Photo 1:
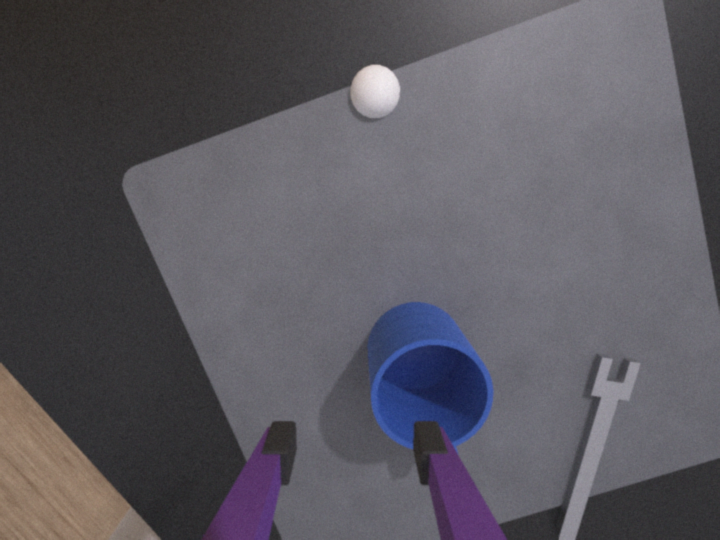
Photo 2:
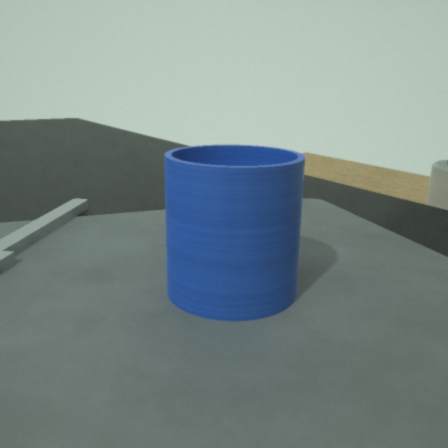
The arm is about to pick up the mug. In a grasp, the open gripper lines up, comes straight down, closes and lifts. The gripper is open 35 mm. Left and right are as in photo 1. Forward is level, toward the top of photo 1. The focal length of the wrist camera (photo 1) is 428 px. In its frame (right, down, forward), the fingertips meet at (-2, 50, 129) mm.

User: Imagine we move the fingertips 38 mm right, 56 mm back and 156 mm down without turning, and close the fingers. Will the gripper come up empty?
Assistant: Yes
